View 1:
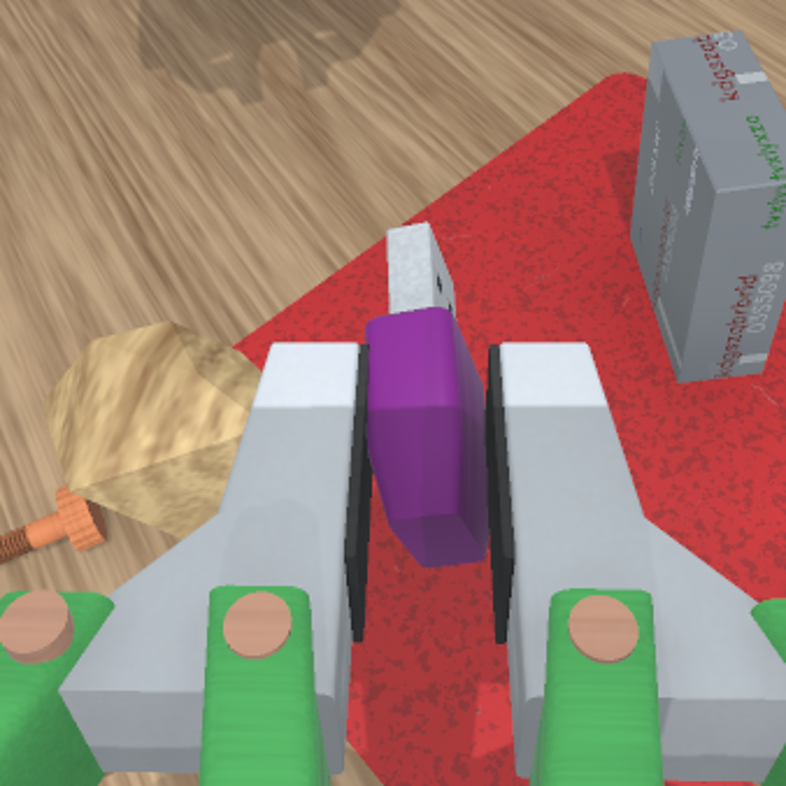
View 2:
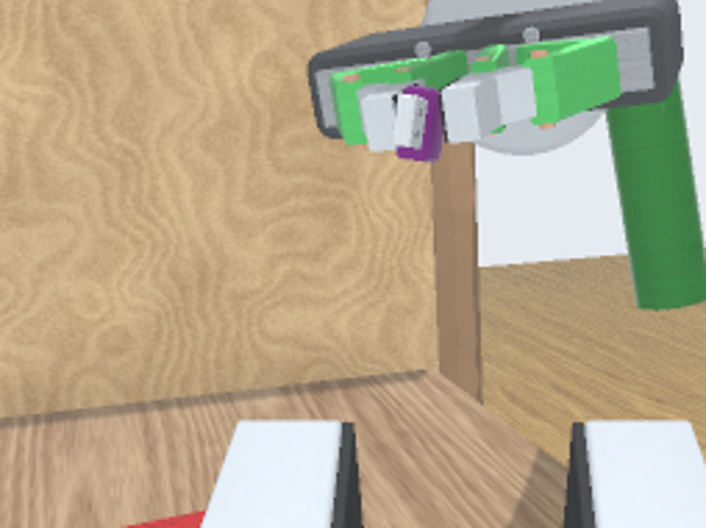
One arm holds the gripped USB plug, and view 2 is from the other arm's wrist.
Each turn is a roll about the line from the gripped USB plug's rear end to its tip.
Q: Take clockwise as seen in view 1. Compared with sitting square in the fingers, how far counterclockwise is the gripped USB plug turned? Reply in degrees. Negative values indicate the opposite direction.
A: +14
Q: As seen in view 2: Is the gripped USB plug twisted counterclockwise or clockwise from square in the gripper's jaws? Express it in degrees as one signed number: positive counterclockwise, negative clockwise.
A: -14
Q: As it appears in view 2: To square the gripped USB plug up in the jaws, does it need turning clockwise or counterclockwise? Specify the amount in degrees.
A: Counterclockwise, 14°
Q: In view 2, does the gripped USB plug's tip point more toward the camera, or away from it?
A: Toward
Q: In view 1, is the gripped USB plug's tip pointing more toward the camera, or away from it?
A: Away
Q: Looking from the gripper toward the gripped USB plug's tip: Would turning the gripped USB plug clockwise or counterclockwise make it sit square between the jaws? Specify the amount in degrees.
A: Clockwise, 14°
